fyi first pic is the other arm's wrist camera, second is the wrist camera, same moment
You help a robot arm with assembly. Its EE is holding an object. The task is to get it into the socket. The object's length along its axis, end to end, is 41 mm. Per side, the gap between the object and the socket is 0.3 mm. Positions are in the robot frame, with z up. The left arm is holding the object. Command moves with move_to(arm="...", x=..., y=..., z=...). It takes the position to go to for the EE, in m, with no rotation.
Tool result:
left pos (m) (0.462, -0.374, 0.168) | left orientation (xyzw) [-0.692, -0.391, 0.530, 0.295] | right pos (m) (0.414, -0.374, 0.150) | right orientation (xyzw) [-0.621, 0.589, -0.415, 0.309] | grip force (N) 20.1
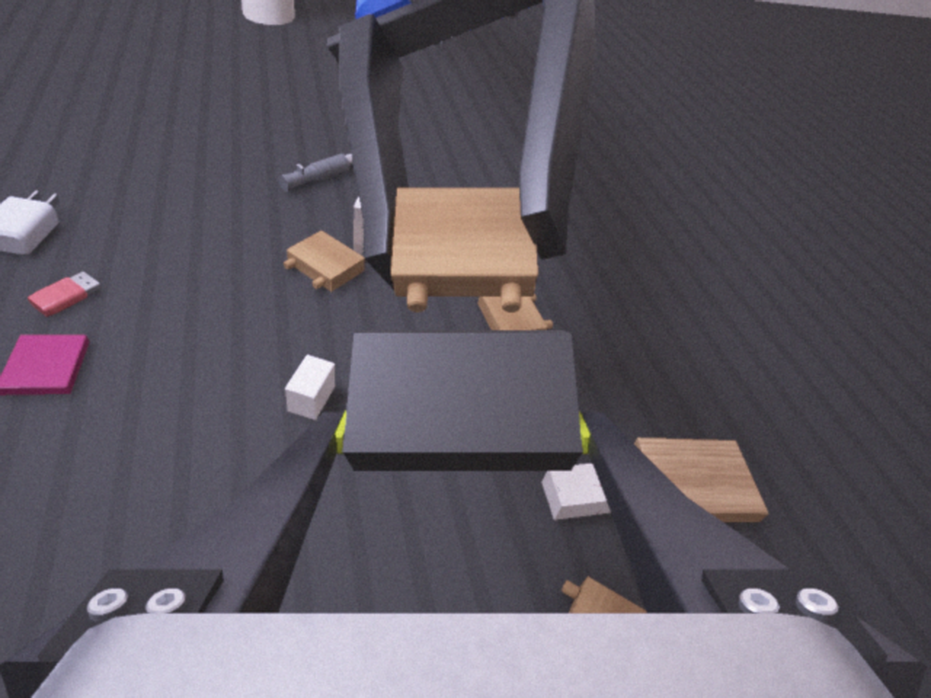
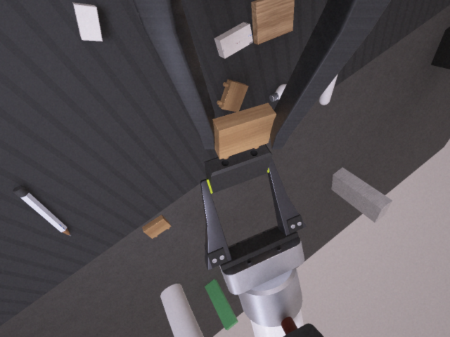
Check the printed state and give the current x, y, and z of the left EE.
(0.462, -0.374, 0.168)
